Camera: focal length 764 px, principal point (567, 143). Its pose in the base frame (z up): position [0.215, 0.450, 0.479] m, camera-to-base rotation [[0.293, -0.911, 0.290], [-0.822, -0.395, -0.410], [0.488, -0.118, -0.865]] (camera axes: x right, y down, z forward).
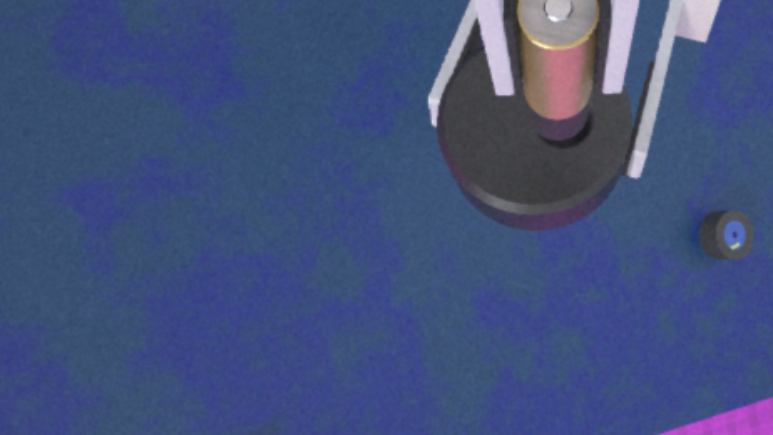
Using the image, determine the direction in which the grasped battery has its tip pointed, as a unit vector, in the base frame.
[0.00, -0.50, -0.87]
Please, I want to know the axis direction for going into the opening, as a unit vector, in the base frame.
[-0.01, -0.51, -0.86]
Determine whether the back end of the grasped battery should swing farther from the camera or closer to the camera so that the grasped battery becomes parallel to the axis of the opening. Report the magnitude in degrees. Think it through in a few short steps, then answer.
If it were straight, the grasped battery would be seen about 20° from end-on
It's seen about 20° from end-on
Its back end leans 20 - 20 = 0°
Answer: 0°
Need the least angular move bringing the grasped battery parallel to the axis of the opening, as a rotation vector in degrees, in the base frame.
[-1, 0, 0]
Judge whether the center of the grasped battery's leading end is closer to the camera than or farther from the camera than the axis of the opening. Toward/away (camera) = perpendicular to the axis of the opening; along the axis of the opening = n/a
closer
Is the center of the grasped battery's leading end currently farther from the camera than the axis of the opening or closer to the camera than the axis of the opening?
closer
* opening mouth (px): (563, 119)
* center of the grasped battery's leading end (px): (557, 111)
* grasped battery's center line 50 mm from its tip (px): (558, 10)
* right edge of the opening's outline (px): (591, 119)
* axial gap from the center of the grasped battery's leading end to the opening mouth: 23.1 mm
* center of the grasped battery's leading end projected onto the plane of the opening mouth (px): (557, 142)
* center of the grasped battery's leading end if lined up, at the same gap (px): (563, 85)
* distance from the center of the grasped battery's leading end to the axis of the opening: 6.6 mm
